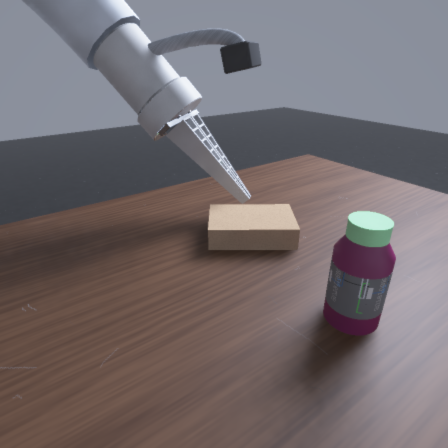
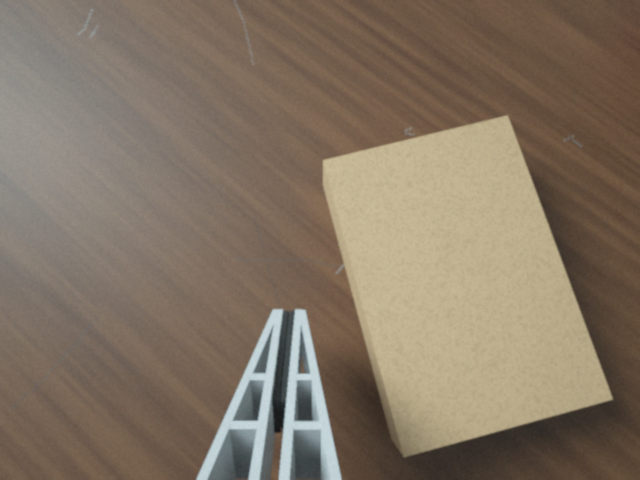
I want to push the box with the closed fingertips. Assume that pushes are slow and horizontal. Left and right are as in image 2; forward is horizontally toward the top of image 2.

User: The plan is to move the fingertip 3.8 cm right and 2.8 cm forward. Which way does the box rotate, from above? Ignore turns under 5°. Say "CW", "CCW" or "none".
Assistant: CW

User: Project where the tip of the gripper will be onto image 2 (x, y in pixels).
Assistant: [409, 235]

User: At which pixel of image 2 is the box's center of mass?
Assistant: [449, 278]

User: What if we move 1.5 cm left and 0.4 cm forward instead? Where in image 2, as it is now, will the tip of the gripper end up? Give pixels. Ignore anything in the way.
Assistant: [240, 310]

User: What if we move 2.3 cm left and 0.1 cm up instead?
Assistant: [214, 324]

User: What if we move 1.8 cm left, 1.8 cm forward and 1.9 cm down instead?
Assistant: [242, 275]

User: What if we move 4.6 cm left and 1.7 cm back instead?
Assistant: [135, 382]

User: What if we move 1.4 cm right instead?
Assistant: [334, 324]

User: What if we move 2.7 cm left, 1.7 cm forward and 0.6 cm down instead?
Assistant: [210, 271]

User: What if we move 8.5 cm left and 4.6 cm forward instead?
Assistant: [31, 182]
